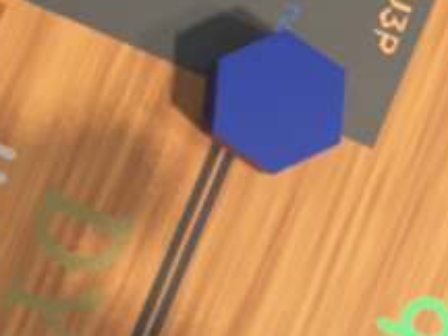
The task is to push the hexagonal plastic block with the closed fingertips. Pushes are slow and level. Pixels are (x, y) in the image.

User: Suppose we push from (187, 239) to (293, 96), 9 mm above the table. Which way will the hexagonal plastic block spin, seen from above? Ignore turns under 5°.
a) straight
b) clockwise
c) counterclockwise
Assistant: c

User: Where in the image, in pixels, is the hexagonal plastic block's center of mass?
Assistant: (271, 102)

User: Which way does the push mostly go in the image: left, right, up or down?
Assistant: up
